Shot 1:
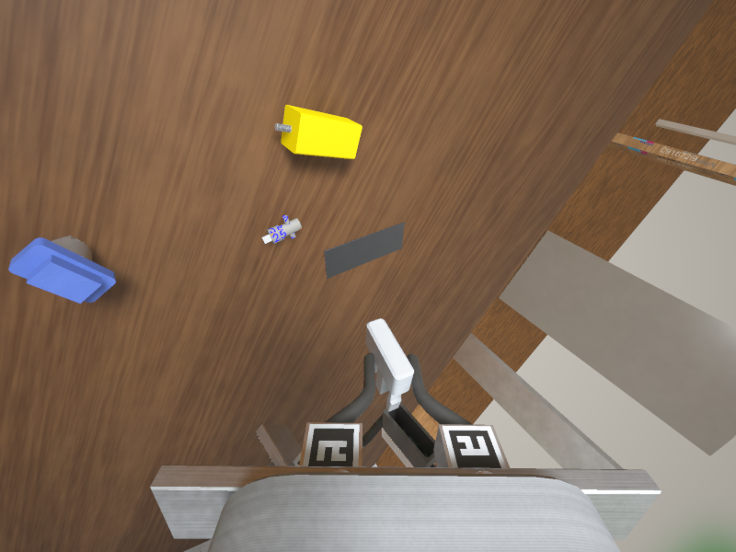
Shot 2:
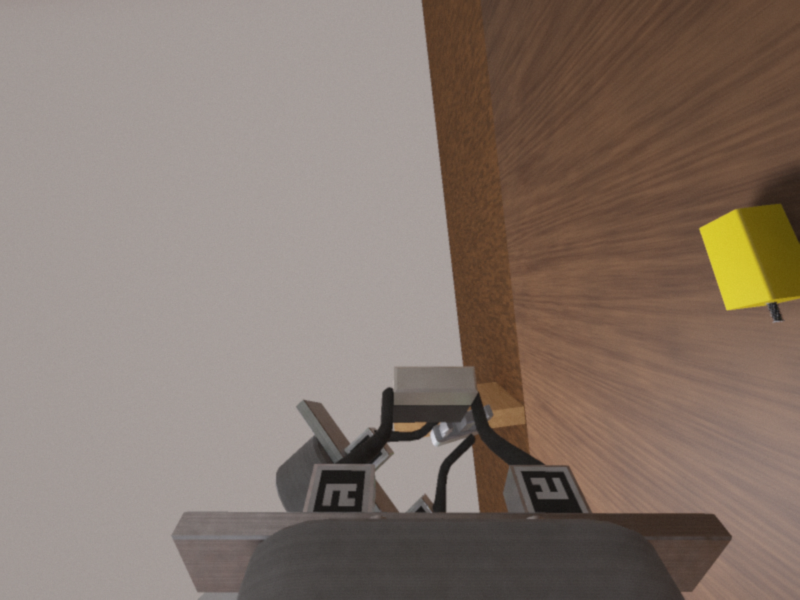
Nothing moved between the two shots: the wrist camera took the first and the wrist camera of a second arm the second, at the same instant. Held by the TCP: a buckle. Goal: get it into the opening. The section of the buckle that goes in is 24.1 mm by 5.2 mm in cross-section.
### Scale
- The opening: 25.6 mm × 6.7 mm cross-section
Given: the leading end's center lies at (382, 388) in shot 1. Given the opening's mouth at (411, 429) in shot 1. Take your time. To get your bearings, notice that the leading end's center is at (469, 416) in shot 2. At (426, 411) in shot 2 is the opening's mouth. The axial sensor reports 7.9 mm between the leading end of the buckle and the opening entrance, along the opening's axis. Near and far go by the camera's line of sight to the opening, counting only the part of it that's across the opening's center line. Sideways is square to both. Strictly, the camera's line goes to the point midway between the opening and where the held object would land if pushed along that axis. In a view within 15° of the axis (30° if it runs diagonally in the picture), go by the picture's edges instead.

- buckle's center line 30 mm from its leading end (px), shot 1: (388, 352)
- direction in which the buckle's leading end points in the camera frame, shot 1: [-0.04, 0.72, 0.69]
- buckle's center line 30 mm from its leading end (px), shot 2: (458, 430)
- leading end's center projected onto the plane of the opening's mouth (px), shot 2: (472, 411)
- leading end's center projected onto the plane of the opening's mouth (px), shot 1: (382, 395)
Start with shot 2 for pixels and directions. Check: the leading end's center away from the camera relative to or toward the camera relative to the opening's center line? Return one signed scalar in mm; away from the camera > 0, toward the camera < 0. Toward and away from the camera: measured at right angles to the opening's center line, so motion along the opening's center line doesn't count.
9.6
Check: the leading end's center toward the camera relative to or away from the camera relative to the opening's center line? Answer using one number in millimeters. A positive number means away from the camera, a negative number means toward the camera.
9.6
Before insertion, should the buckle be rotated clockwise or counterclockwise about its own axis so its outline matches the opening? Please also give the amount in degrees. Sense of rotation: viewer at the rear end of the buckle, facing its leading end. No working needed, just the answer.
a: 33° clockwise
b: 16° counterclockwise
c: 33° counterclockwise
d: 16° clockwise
b
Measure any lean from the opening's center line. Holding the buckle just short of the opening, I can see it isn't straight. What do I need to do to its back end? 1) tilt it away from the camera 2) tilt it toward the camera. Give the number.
2
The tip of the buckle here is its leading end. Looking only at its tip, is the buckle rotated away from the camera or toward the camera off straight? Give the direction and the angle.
Toward the camera, 3°
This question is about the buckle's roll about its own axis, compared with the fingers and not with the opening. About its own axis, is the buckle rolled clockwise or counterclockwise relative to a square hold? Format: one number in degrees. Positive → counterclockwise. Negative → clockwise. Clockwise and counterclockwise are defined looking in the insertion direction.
24
